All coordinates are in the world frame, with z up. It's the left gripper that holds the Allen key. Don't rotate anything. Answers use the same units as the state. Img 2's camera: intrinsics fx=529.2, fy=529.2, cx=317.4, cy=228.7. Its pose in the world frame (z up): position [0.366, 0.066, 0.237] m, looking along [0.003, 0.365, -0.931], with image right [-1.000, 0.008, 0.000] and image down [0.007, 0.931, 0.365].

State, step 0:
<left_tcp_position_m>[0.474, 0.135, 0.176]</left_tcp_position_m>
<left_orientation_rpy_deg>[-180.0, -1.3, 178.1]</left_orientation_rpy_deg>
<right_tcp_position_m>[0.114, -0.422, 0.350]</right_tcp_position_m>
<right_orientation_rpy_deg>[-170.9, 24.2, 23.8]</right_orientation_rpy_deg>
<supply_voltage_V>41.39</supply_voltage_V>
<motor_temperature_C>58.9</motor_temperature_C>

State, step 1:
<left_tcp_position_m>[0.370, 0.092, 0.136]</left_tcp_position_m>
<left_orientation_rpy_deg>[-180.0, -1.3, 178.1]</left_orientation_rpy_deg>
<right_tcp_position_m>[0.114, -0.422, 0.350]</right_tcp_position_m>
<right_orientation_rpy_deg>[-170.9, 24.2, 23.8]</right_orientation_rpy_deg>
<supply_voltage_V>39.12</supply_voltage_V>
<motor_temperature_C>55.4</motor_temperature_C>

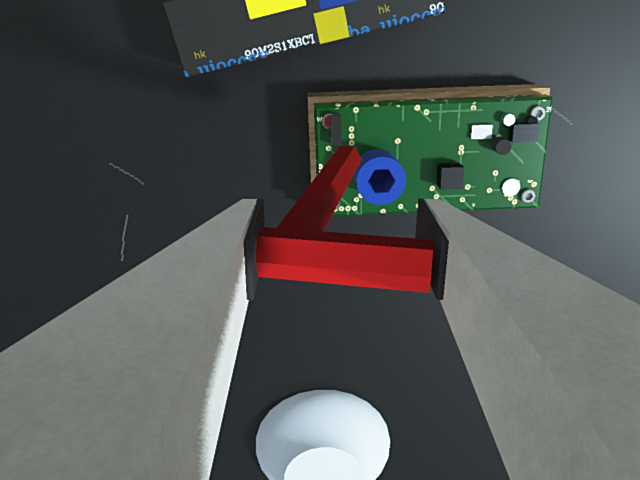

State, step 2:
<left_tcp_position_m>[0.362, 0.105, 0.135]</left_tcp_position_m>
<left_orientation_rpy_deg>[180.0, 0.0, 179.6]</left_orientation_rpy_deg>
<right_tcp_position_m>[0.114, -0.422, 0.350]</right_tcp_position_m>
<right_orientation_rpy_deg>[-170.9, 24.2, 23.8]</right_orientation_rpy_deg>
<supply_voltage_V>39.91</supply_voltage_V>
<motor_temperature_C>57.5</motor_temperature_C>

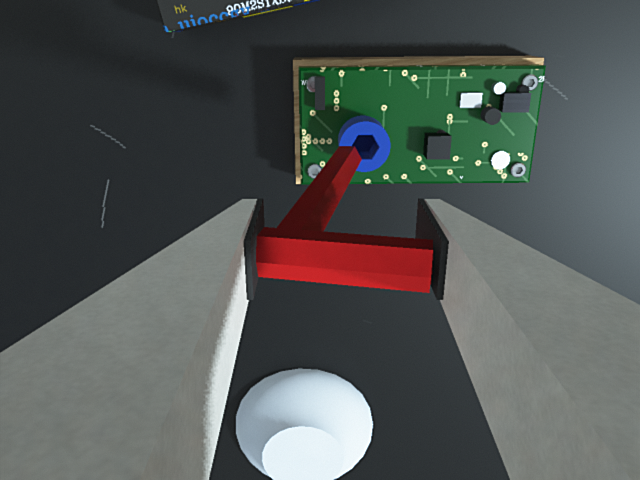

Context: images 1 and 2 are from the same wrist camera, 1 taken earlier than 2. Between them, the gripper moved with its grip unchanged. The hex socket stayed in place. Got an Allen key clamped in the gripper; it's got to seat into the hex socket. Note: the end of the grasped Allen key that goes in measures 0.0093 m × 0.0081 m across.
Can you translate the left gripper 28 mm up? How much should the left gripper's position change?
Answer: [0.000, 0.000, 0.028]
